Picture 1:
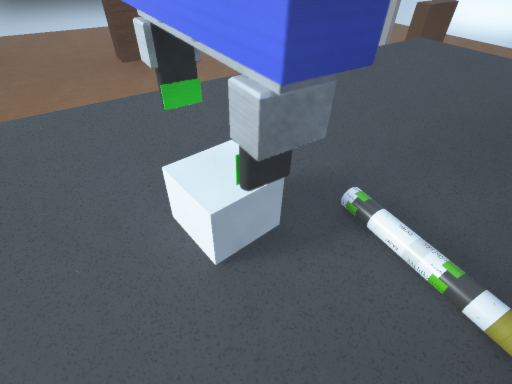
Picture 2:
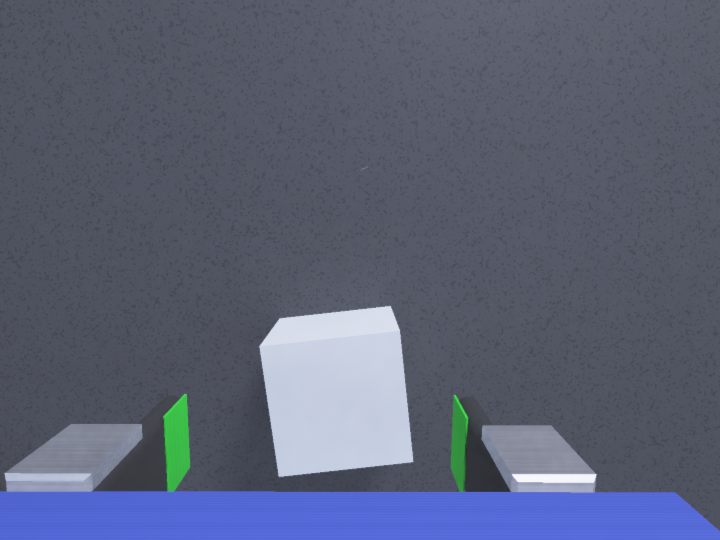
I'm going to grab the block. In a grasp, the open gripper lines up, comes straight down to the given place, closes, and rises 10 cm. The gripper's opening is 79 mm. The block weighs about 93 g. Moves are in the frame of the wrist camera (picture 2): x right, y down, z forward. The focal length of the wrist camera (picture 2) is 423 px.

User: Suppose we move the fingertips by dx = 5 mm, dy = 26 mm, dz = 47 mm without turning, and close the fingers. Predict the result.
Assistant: It's held firmly, and lifts cleanly.

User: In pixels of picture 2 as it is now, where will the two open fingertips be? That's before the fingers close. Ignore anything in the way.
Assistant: [245, 450] and [438, 451]

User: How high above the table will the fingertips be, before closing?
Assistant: 25 mm

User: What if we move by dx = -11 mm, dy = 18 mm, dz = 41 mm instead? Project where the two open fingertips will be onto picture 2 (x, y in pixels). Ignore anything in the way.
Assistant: [204, 435] and [402, 436]

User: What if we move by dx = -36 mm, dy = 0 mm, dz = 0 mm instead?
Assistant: [68, 430] and [333, 431]
